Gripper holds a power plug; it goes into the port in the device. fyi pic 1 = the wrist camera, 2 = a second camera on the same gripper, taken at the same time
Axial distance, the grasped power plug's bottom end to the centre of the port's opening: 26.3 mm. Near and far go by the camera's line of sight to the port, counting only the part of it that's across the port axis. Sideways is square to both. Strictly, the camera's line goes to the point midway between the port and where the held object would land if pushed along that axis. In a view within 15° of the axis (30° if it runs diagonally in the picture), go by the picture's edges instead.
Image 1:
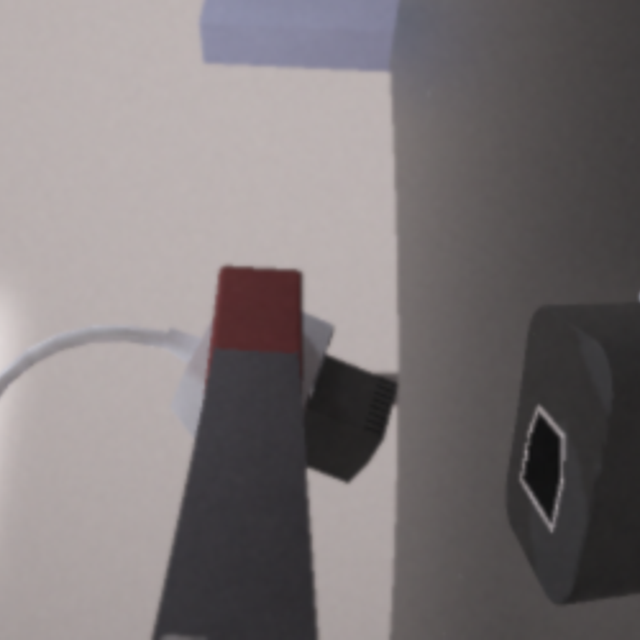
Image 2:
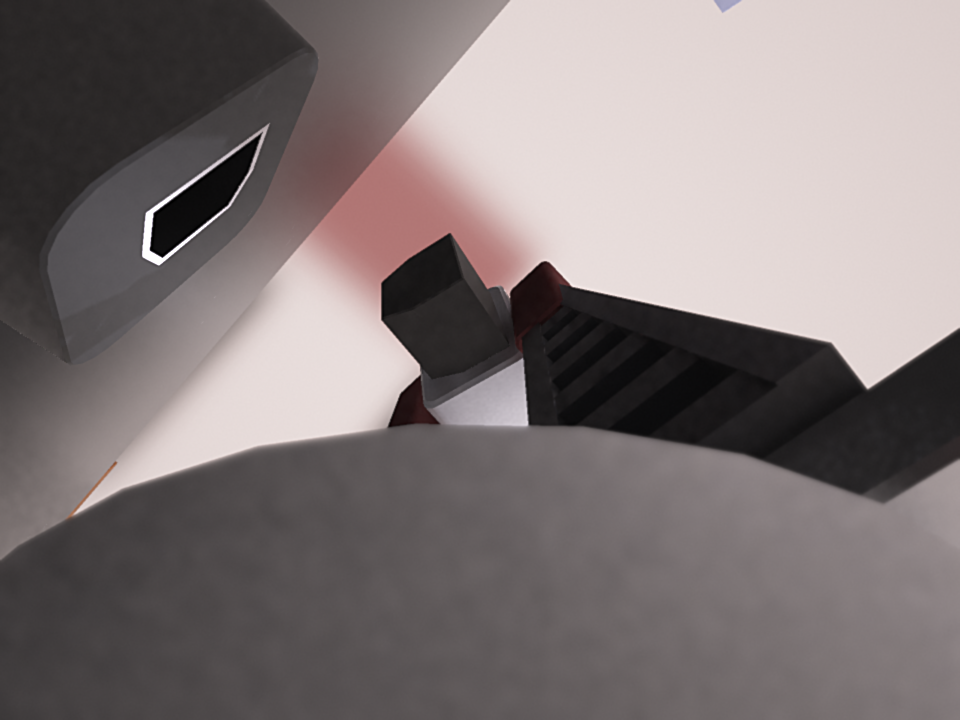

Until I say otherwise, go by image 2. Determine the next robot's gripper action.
Tilt the power plug's back end 10° up in the image and 19° closer to the camera, pivoting on its tip. Twist it 37° counterclockwise, as seen from its back end. Move the power plug 11.2 mm down in the image and 8.5 mm closer to the camera. Then guide it straight in.
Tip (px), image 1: (376, 428)
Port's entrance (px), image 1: (543, 463)
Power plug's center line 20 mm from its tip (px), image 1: (271, 385)
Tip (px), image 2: (417, 276)
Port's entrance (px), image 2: (203, 202)
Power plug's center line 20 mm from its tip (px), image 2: (481, 361)
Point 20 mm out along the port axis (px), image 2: (335, 308)
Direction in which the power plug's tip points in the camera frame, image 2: [-0.49, -0.66, -0.57]
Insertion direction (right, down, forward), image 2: [-0.72, -0.63, -0.29]
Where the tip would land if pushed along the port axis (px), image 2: (274, 149)
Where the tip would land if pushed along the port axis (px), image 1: (521, 427)
